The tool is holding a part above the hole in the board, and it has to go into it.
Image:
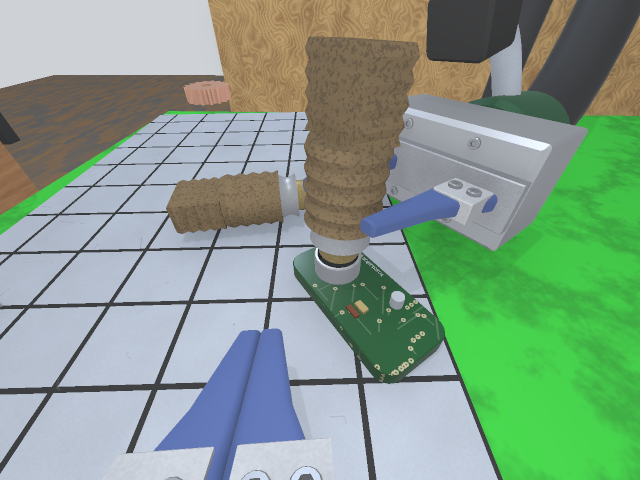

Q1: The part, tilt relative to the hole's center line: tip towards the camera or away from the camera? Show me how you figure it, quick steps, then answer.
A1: Tip at (338,251)
50 mm back along its center line: (349,138)
If it were straight, that would be at (343,141)
The difference has a component of 3.5 px away from the camera
At about 1.13 px/mm, that's 3.5 / 1.13 = 3.1 mm
Its top leans asin(3.1 / 50) = 4° that way, so its tip points towards the camera
Answer: Towards

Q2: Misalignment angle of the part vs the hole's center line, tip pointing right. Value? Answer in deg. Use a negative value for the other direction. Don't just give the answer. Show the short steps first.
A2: Tip at (338,251)
50 mm back along its center line: (349,138)
If it were straight, that would be at (343,141)
The difference has a component of 6.3 px right
At about 2.98 px/mm, that's 6.3 / 2.98 = 2.1 mm
Its top leans asin(2.1 / 50) = 2° that way, so its tip points left
Answer: -2

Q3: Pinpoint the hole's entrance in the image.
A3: (337,252)

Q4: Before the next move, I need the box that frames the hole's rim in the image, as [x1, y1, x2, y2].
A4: [317, 239, 358, 267]

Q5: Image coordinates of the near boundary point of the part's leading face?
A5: (337,263)

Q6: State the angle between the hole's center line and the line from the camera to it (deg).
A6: 46

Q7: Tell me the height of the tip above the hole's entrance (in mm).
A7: 1.1

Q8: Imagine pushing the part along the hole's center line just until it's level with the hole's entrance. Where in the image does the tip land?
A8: (338,252)

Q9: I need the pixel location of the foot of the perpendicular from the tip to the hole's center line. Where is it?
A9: (338,251)
